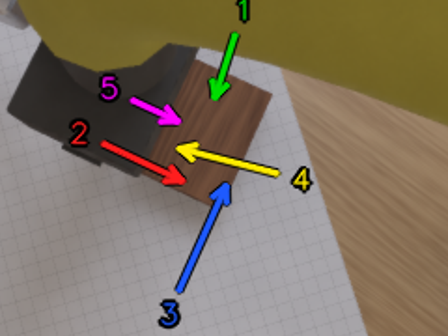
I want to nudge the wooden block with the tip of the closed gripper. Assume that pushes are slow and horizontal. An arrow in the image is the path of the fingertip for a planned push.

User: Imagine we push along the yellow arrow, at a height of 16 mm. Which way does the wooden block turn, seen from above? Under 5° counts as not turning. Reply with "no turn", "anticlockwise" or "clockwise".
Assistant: clockwise

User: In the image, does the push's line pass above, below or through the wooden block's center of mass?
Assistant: Below it

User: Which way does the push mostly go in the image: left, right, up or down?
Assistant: left

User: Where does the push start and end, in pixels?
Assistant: From (276, 173) to (179, 148)
